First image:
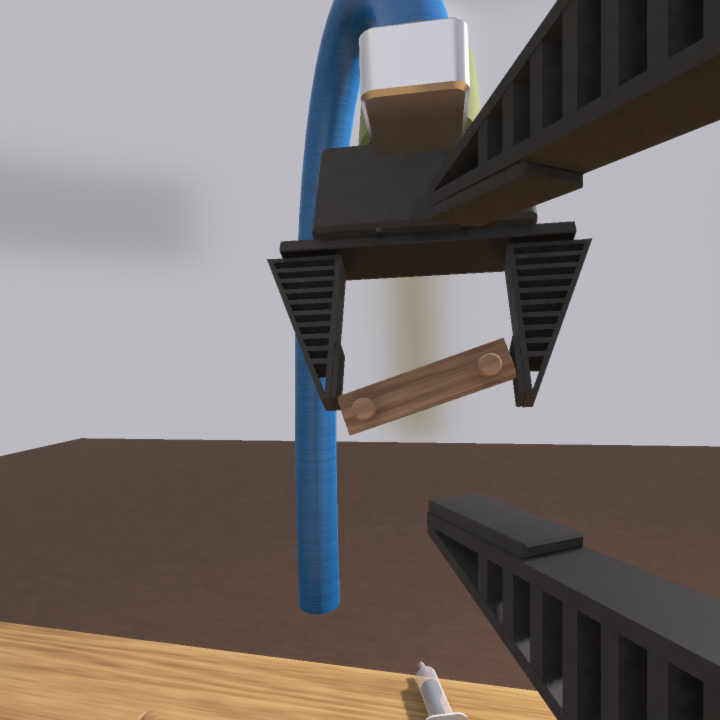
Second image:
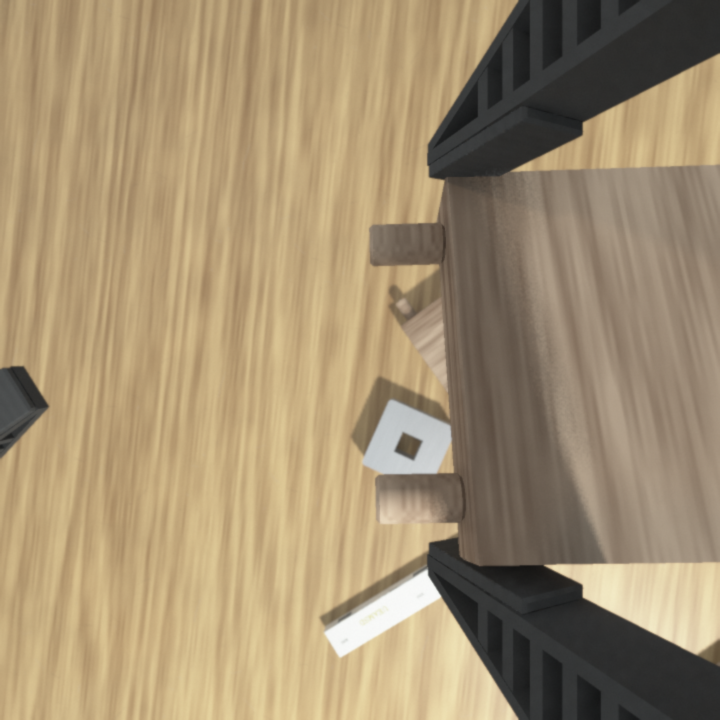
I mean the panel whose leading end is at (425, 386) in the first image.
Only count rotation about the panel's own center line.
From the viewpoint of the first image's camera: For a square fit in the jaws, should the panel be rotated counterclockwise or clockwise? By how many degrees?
clockwise, 18 degrees
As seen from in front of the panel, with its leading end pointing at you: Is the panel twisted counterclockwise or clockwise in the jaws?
counterclockwise
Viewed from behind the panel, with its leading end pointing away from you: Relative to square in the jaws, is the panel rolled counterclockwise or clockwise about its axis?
clockwise
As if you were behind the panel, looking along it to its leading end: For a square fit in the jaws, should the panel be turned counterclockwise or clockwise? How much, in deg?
counterclockwise, 18 degrees
